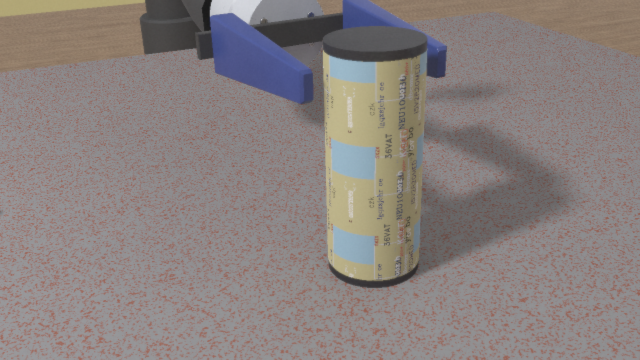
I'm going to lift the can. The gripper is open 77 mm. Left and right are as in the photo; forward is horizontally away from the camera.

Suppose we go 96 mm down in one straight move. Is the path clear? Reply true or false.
false
